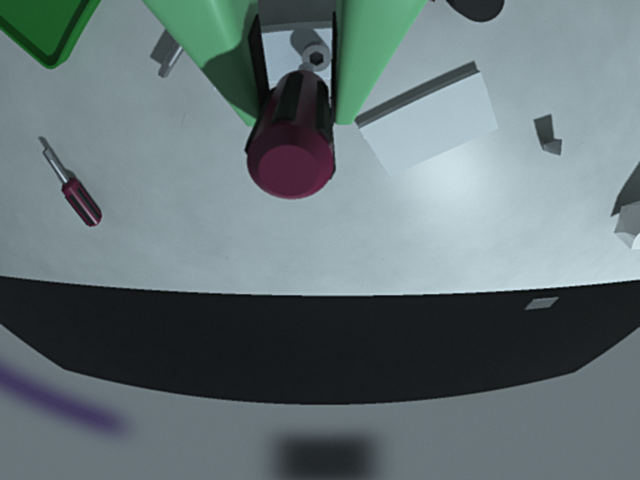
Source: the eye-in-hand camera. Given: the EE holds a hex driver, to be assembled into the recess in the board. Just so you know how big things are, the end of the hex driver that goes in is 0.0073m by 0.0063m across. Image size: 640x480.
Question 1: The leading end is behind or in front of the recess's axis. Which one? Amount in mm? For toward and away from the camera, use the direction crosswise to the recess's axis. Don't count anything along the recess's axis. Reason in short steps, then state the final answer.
Leading end at (306, 68), recess at (316, 58)
Gap along the axis ≈ 20.7 mm
Pushed straight in, it lands at (308, 56)
Its miss has a component of 1.5 px toward the viewer
Scale that way ≈ 1.84 px/mm
Offset = 1.5 / 1.84 = 0.8 mm
Answer: in front, 0.8 mm

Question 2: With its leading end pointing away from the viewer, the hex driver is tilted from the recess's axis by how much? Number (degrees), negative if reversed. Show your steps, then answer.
Leading end at (306, 68)
50 mm back along its center line: (299, 105)
If it were straight, that would be at (299, 118)
The difference has a component of 12.4 px toward the viewer
At about 2.88 px/mm, that's 12.4 / 2.88 = 4.3 mm
Its rear end leans asin(4.3 / 50) = 5° that way, so its leading end points away from the viewer
Answer: +5

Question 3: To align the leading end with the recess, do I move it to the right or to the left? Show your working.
Leading end at (306, 68), recess at (316, 58)
Gap along the axis ≈ 20.7 mm
Pushed straight in, it lands at (308, 56)
Its miss has a component of 8.4 px to the left
Scale that way ≈ 2.03 px/mm
Offset = 8.4 / 2.03 = 4.1 mm
Answer: right

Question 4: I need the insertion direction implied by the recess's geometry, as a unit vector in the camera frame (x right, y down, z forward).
[0.00, -0.76, 0.65]

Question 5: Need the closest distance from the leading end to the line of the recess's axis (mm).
4.2 mm
